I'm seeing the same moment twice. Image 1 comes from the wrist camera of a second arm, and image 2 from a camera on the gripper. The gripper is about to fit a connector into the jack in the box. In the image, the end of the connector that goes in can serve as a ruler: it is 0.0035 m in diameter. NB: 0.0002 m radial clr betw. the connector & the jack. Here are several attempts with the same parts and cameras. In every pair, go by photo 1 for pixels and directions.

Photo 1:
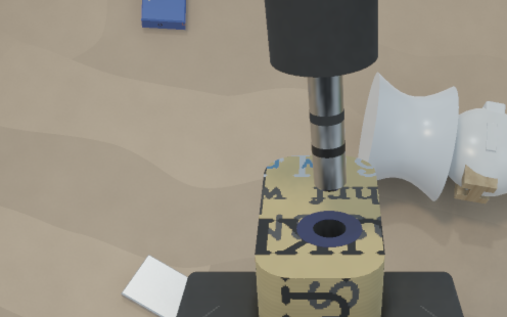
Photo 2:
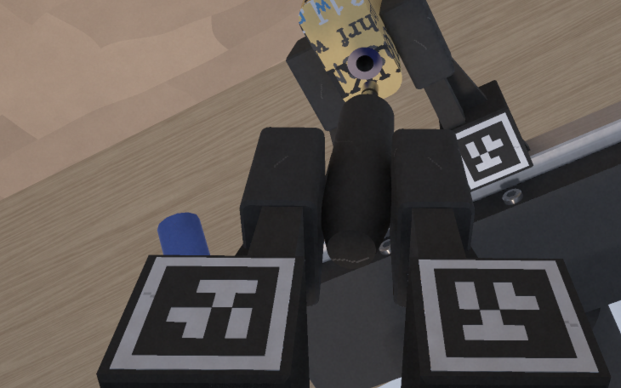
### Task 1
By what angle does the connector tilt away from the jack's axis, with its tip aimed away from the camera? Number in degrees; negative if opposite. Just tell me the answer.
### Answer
-2
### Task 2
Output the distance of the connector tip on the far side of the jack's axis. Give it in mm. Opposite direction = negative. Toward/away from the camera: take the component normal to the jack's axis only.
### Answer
-2.6
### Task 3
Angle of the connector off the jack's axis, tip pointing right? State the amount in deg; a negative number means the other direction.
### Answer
3
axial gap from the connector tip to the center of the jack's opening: 7.1 mm

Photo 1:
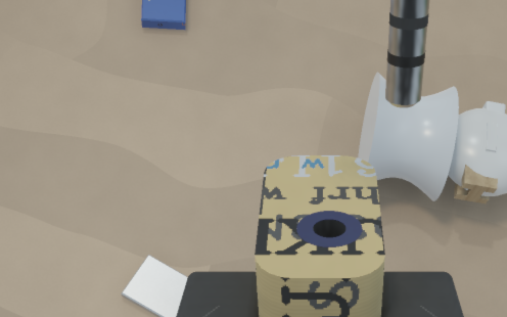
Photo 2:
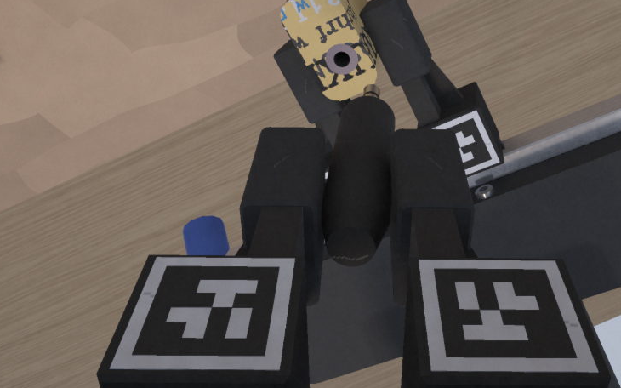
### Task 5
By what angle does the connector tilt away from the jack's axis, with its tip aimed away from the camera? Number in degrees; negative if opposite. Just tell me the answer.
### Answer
0
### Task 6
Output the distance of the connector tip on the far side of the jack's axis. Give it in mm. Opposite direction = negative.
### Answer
-3.3
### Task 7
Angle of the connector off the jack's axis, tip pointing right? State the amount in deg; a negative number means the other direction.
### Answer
0
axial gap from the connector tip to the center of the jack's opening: 17.2 mm
